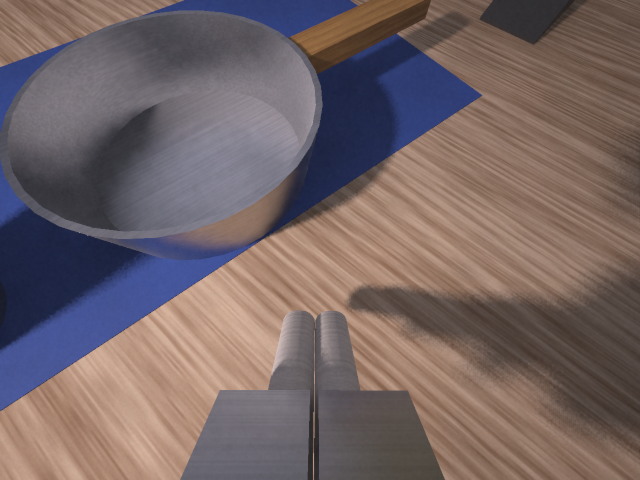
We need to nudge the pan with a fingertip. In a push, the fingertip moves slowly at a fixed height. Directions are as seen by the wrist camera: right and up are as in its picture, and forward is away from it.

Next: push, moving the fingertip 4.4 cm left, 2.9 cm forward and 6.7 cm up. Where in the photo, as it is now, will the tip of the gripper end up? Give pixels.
(234, 181)

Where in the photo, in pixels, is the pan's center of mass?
(204, 139)

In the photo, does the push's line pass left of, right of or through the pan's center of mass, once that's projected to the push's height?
Through it

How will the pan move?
It slides along with almost no turn.
